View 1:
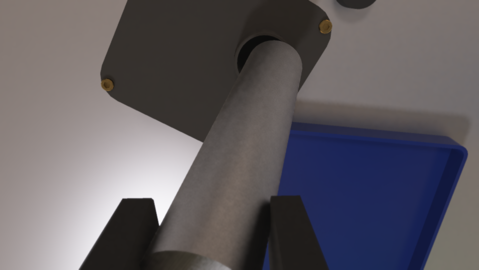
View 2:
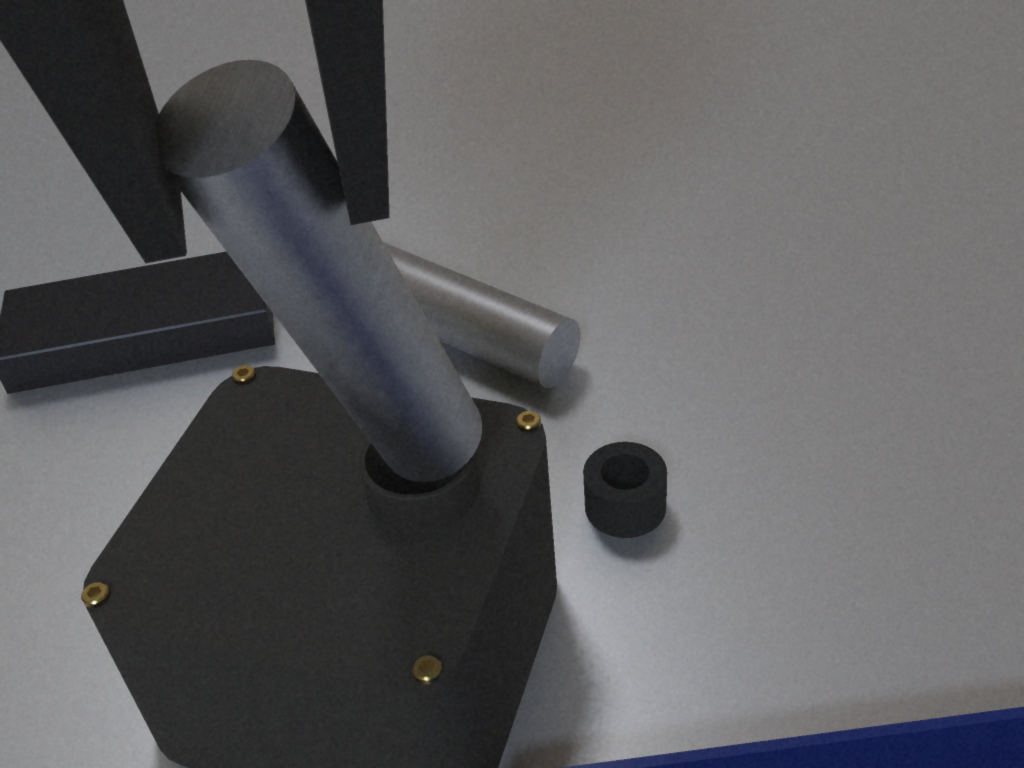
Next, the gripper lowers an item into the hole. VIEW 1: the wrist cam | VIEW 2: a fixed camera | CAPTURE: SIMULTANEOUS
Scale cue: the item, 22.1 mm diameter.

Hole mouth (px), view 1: (263, 62)
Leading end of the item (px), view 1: (274, 67)
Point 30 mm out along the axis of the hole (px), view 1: (270, 80)
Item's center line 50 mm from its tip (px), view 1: (248, 139)
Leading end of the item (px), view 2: (431, 434)
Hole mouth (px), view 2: (416, 455)
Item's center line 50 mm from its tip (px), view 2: (343, 300)
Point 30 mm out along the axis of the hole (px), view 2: (397, 349)
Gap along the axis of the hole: 6 mm
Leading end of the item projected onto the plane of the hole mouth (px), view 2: (434, 453)
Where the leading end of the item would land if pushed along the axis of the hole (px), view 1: (272, 64)

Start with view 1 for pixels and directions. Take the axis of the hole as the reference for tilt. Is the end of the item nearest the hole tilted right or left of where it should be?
right

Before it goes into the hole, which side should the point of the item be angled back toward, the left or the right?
It should be angled back toward the left.

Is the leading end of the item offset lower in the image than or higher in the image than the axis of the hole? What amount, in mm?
Lower, 1 mm

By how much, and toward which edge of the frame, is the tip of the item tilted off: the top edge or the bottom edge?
13° toward the top edge

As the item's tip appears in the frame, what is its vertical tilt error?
Tip tilted up

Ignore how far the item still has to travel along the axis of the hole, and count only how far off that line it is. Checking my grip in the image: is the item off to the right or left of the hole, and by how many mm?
Right, 4 mm

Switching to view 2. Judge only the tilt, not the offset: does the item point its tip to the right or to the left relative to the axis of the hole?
Right
